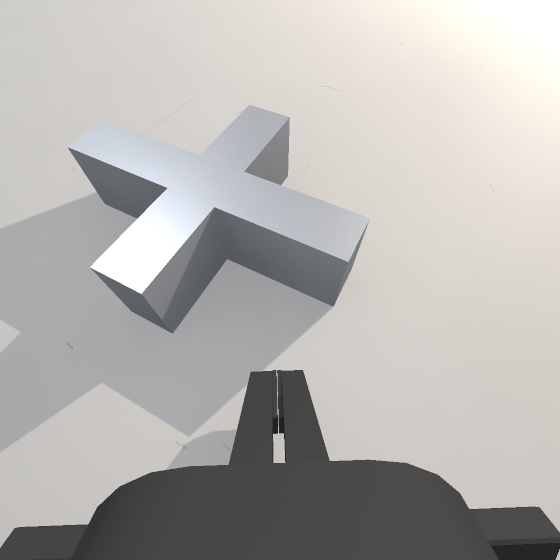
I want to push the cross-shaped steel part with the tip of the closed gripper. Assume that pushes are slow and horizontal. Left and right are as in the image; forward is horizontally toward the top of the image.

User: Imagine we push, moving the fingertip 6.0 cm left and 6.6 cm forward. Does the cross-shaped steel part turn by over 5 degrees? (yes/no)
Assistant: yes
